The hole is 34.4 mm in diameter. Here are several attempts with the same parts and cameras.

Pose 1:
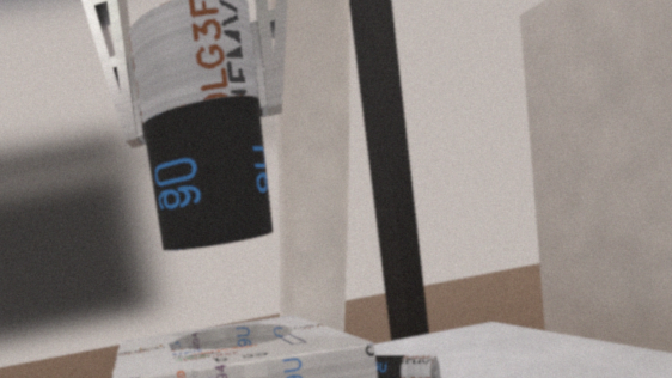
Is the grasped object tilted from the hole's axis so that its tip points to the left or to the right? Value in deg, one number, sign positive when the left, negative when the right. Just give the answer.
0
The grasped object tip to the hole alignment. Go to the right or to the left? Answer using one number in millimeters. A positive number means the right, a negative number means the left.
+1
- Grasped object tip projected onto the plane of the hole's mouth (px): (228, 331)

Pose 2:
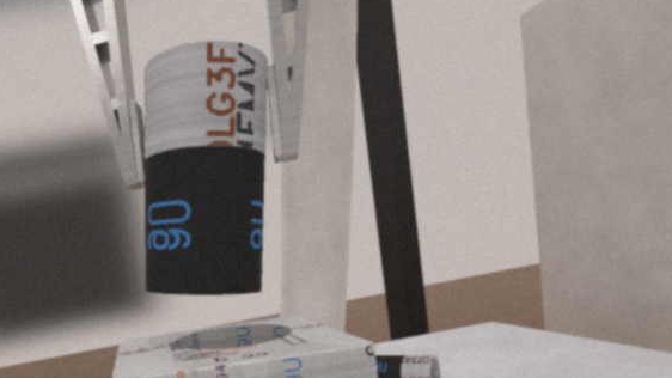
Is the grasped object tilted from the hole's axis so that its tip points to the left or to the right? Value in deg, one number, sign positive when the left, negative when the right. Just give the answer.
+8
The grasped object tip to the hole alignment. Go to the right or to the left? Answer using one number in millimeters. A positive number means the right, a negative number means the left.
+7
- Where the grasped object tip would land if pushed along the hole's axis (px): (208, 340)

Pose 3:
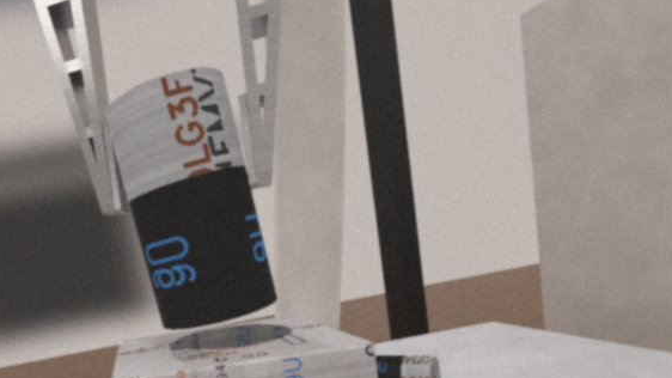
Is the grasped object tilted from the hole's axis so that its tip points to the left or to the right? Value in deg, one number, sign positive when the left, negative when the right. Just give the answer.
-7
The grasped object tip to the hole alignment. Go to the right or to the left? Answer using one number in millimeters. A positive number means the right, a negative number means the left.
+3
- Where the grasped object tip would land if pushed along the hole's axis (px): (222, 339)

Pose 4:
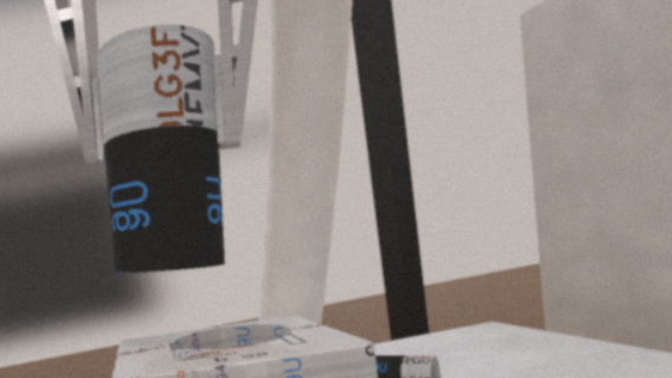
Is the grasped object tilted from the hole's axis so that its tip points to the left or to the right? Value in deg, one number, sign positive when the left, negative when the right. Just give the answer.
+4
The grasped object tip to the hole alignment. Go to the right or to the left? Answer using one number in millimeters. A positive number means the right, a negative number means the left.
+15
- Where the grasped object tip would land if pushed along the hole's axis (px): (179, 340)

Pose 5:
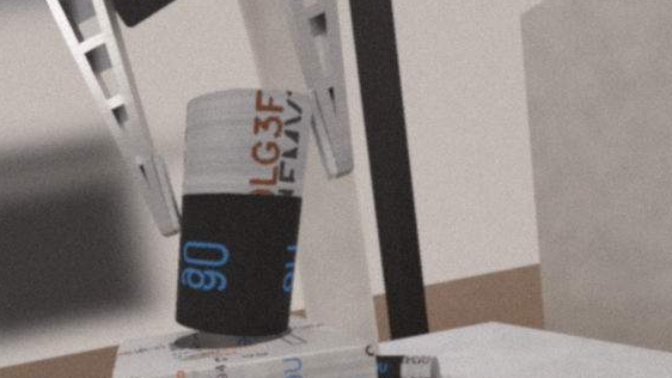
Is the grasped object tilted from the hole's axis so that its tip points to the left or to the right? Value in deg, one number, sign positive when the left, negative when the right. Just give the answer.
+11
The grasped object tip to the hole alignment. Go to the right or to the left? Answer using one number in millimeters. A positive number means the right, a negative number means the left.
0
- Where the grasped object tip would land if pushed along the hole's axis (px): (231, 334)

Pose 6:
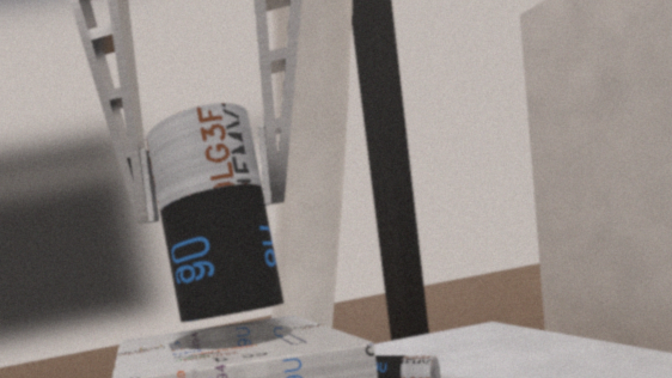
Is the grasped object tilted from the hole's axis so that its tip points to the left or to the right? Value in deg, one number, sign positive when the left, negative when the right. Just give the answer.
-3
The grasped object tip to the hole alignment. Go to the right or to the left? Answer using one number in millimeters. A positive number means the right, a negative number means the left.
-1
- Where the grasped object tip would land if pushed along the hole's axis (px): (233, 327)

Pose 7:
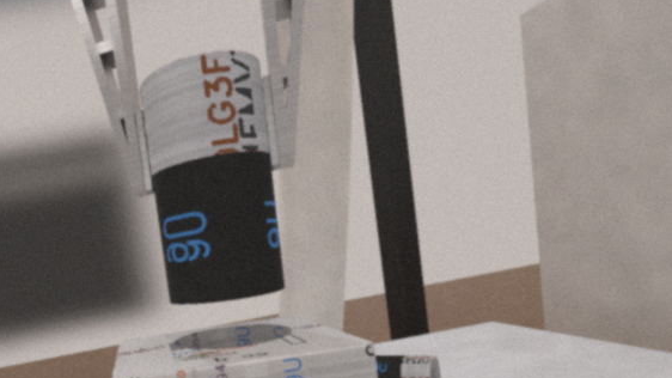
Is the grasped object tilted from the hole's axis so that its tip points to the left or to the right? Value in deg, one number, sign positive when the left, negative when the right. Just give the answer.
0
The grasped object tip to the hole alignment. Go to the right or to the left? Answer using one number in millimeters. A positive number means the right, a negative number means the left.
0
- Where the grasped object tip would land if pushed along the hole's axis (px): (231, 335)

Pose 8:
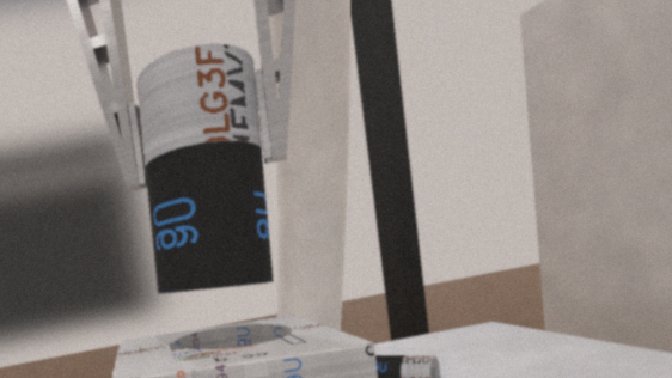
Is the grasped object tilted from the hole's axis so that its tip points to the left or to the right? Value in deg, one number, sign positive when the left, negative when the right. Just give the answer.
+2
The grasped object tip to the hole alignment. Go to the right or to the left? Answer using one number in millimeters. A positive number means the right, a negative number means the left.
+3
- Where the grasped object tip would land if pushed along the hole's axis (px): (220, 337)
